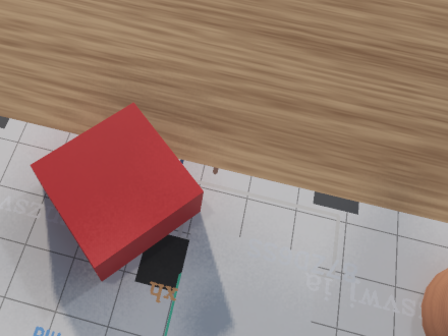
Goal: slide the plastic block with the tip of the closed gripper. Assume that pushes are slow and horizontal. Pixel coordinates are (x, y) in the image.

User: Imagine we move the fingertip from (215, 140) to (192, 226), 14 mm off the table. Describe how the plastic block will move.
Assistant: It slides, and turns clockwise by about 30° (seen from above).
